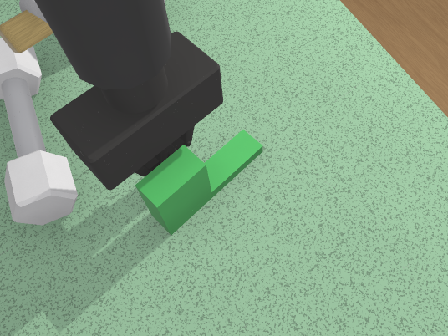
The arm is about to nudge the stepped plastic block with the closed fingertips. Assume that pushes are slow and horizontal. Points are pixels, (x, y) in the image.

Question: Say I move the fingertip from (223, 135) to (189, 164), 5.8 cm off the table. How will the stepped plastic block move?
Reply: It slides along with almost no turn.
